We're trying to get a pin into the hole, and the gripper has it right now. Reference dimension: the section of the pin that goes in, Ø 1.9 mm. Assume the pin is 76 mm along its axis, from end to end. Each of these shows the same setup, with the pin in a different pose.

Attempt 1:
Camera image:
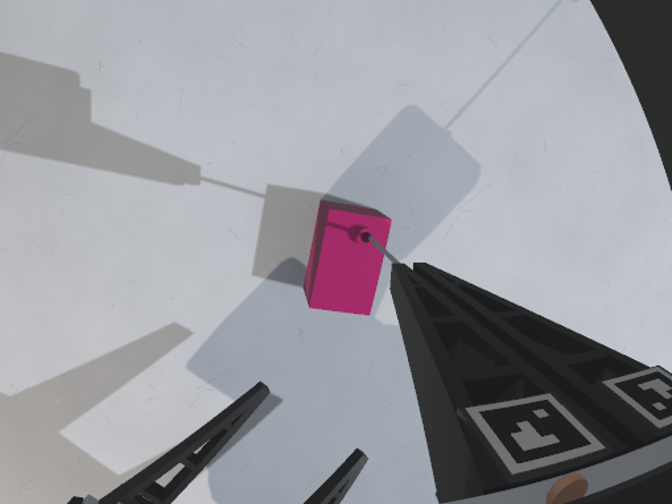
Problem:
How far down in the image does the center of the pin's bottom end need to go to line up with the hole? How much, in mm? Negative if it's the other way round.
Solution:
0
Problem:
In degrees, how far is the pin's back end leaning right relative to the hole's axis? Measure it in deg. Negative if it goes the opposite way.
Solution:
0
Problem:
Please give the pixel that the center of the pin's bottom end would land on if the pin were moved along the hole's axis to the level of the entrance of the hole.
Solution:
(368, 236)
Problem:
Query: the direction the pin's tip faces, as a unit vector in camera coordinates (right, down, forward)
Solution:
[0.00, -0.16, 0.99]

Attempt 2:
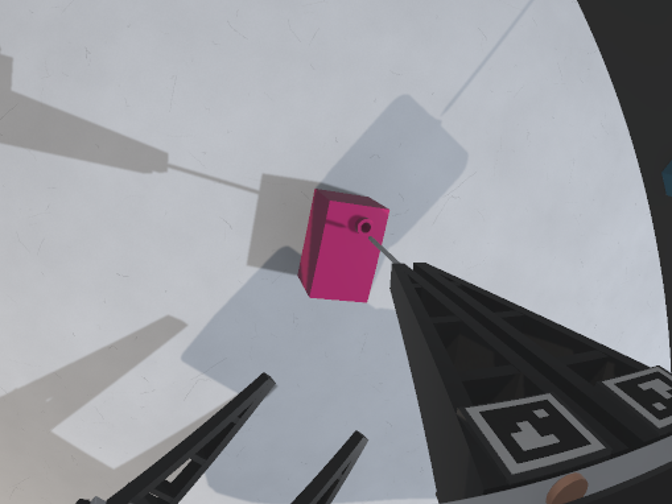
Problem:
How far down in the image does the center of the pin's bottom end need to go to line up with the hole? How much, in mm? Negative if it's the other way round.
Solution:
-3
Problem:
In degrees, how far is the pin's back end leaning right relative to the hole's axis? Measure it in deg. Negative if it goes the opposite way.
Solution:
-6
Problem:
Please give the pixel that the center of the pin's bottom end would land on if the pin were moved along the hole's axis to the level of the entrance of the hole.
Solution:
(365, 233)
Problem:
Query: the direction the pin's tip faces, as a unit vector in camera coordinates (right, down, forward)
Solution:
[0.00, -0.16, 0.99]

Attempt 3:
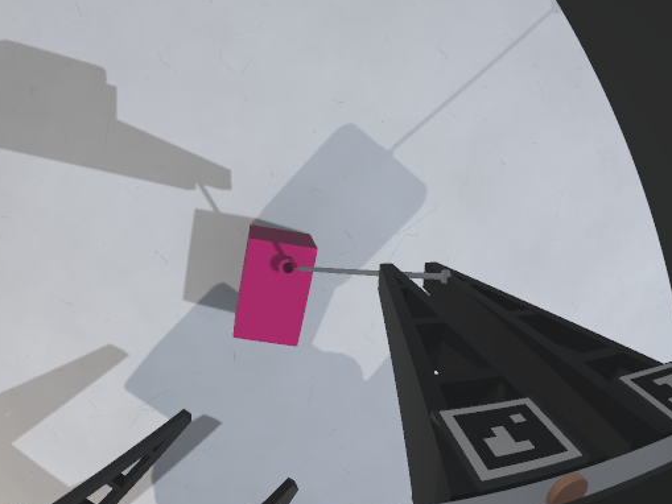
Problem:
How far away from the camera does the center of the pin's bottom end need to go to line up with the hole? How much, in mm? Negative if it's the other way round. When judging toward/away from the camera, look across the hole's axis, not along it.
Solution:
-1
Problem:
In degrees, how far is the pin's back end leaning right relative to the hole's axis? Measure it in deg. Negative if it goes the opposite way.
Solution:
33
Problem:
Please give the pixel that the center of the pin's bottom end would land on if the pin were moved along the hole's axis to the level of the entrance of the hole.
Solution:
(296, 268)
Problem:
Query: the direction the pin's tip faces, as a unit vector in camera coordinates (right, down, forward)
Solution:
[-0.50, 0.07, 0.86]
